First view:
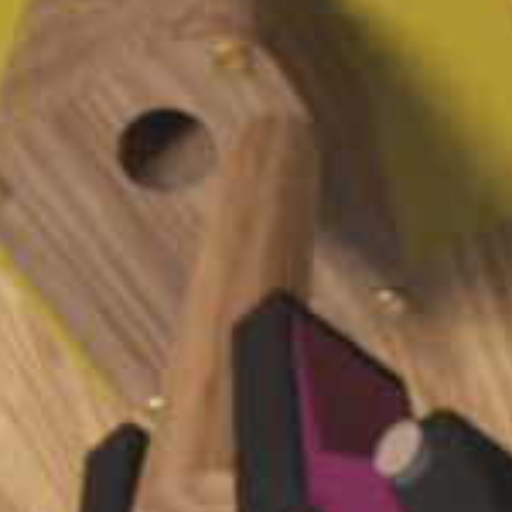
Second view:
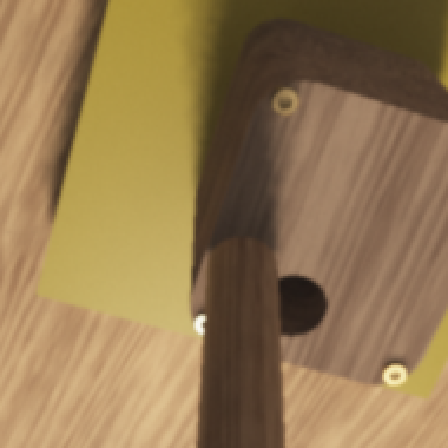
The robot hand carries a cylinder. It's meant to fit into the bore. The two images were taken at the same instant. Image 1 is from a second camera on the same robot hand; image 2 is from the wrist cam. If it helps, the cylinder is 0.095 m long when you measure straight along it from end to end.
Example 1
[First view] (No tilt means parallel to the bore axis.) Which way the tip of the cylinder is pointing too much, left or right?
It points too much to the right.
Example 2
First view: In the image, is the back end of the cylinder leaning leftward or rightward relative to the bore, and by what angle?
Leftward, 6°
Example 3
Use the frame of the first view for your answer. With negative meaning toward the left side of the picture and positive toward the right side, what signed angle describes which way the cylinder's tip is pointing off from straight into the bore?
+6°
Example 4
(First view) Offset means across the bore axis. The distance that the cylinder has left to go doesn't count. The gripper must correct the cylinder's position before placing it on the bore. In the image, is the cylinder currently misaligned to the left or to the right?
To the right
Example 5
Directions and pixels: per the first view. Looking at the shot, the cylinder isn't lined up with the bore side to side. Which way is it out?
Right
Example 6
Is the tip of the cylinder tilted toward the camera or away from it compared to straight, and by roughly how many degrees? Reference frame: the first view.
Away from the camera, 8°
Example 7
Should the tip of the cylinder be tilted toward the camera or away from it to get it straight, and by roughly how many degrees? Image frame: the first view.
Toward the camera, 8°
